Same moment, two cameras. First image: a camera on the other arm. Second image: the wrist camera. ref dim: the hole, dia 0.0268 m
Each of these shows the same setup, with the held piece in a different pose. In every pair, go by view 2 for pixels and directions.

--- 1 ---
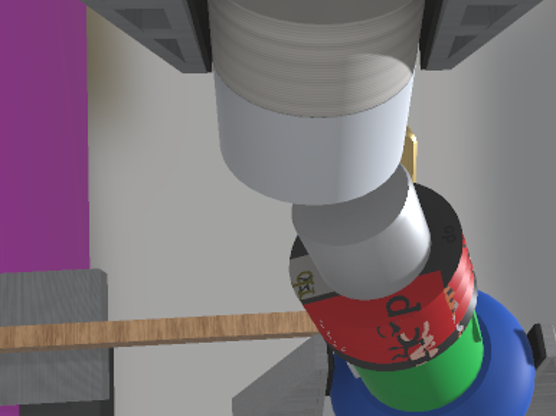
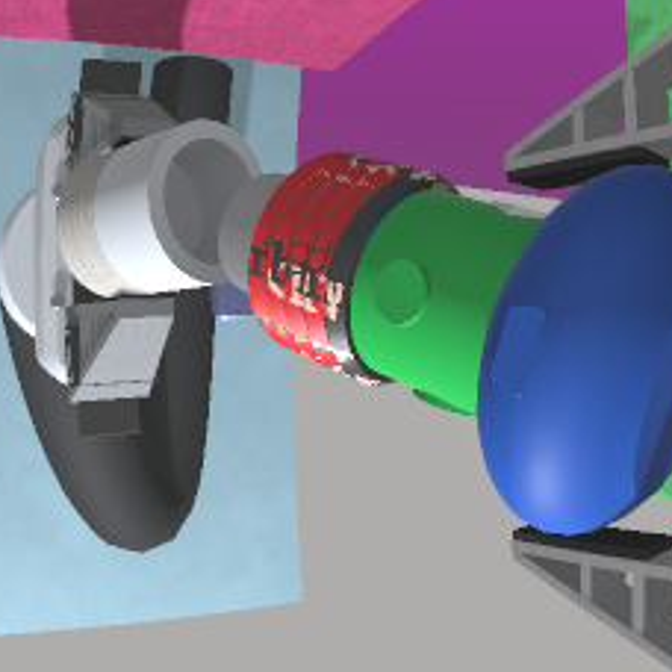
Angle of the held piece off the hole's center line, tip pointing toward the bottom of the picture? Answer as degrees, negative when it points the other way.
-18
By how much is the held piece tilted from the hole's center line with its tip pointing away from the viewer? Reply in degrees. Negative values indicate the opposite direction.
9
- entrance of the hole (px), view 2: [212, 200]
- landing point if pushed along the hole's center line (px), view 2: [230, 238]

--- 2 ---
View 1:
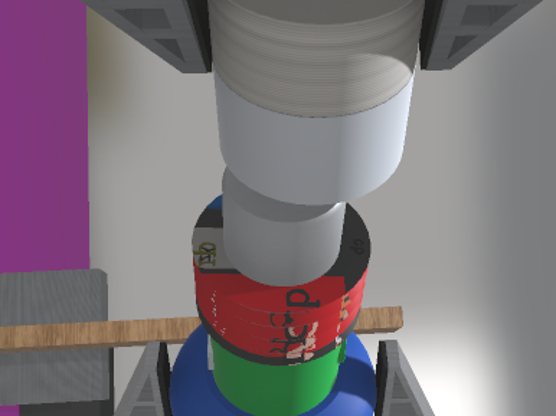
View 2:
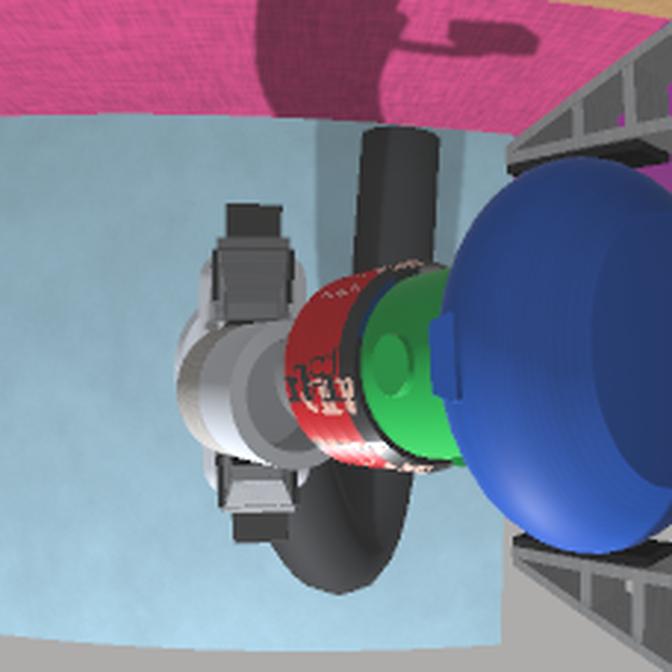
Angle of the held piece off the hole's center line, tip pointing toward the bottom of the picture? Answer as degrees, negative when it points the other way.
2
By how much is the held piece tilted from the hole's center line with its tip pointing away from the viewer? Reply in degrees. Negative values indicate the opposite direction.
0
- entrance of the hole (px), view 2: [298, 394]
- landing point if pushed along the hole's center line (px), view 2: [302, 372]

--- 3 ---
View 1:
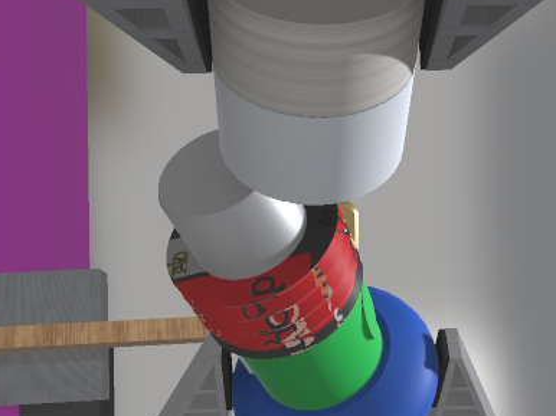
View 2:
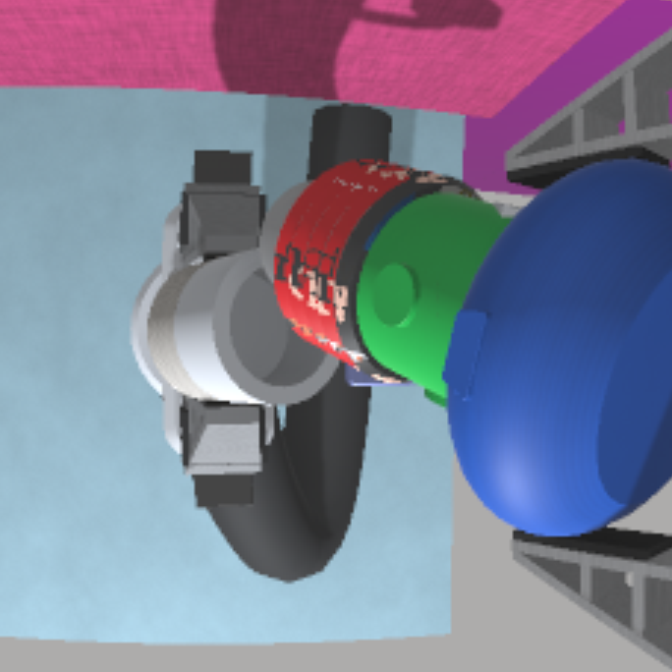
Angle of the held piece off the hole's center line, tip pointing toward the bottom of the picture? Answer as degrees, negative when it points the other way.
-19
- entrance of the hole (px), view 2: [283, 324]
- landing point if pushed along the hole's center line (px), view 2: [292, 240]

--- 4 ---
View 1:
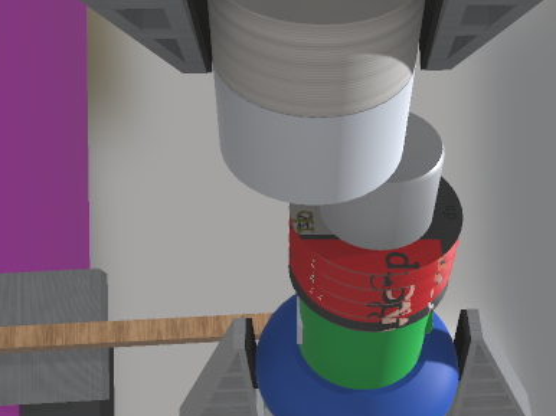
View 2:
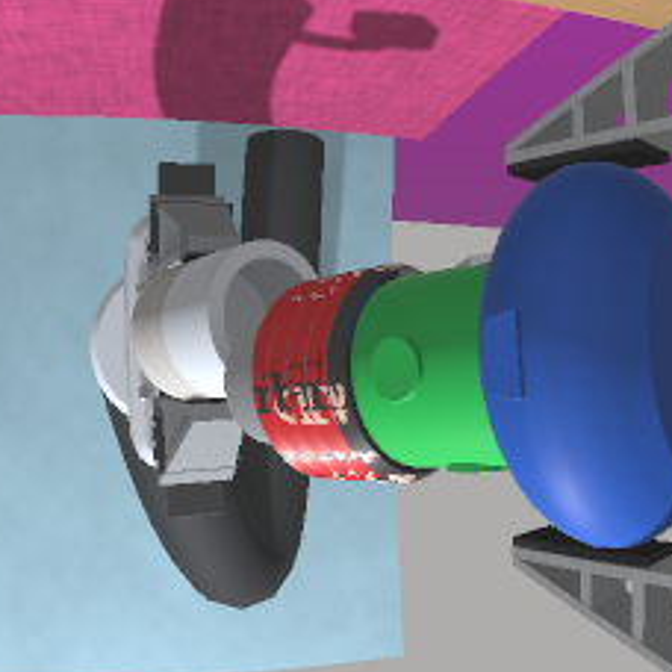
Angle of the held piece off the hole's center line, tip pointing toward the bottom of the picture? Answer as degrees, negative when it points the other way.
0
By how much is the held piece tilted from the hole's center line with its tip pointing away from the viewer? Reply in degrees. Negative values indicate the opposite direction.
-2
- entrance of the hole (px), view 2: [272, 316]
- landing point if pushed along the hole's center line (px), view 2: [249, 385]
